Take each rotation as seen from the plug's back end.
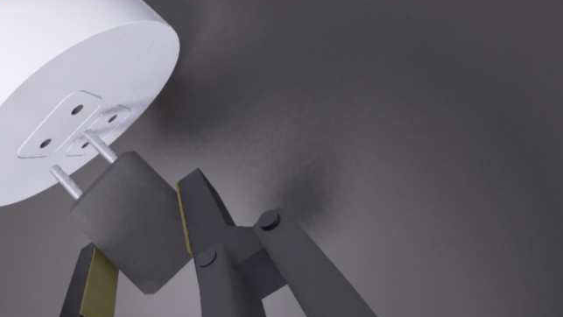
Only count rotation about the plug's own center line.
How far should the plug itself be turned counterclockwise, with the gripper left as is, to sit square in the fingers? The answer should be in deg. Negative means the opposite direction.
13.0
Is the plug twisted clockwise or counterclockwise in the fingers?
clockwise
